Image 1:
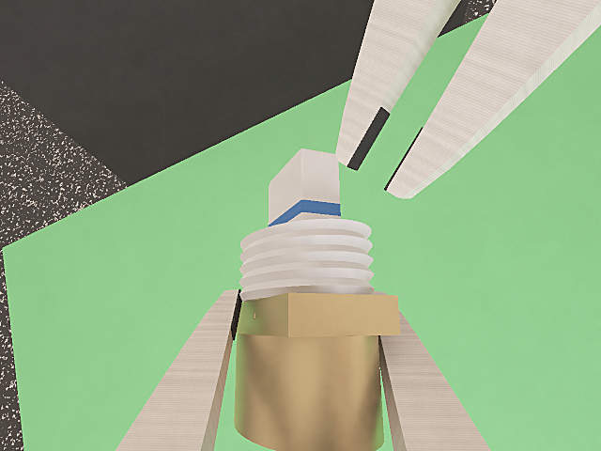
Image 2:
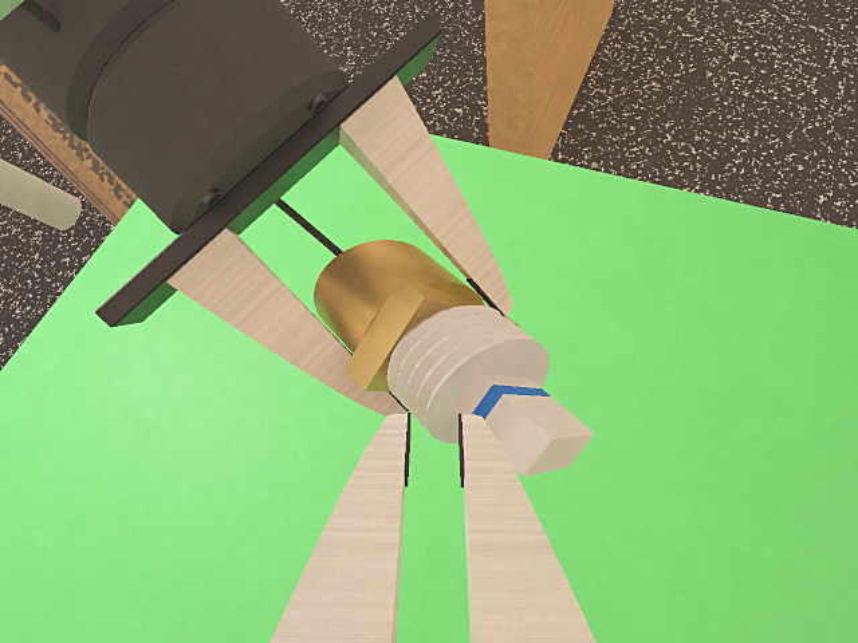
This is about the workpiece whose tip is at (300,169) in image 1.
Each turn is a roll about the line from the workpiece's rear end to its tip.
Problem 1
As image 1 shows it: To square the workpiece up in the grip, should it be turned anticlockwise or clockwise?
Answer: Anticlockwise

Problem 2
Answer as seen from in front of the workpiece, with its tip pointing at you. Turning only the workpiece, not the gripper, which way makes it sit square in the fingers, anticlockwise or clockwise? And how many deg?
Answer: Clockwise, 22.8°
